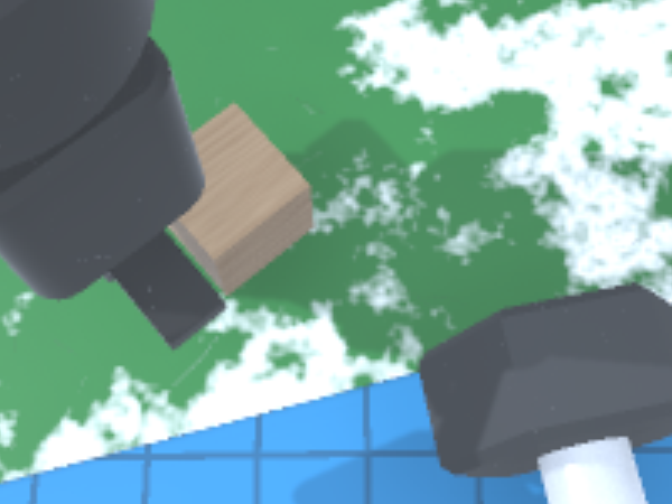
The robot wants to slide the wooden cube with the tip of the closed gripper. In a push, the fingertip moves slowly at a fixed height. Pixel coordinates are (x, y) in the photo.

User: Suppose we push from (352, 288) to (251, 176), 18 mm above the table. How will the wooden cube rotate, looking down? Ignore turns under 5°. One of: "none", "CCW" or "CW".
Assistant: CCW
